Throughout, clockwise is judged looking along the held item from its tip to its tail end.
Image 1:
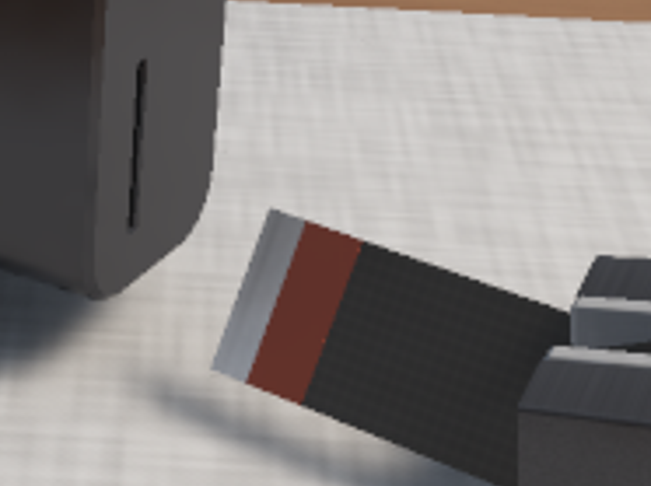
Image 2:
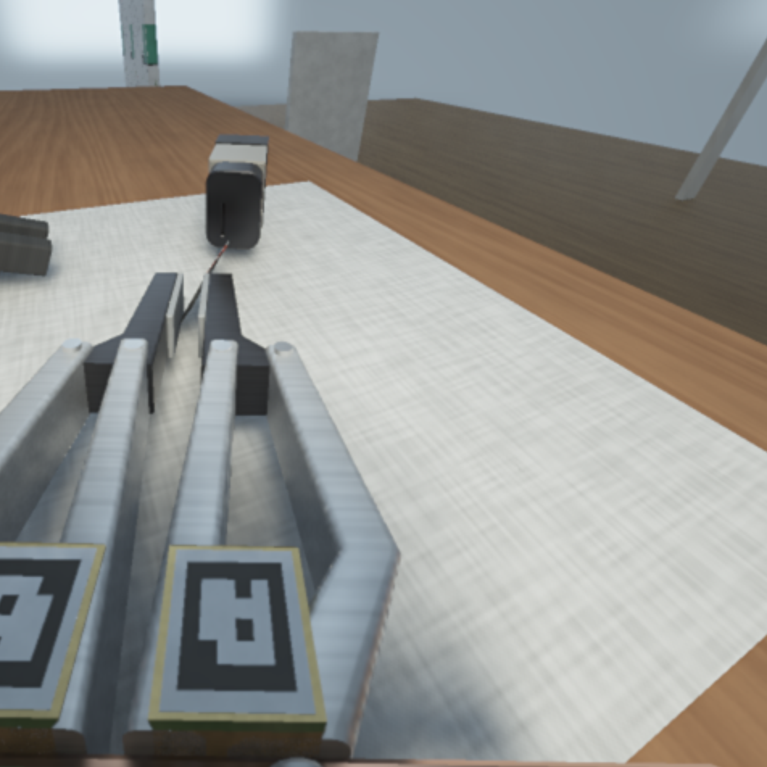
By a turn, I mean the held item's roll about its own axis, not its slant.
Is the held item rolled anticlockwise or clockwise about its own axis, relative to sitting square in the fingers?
Anticlockwise

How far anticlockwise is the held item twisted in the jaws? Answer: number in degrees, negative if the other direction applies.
+30
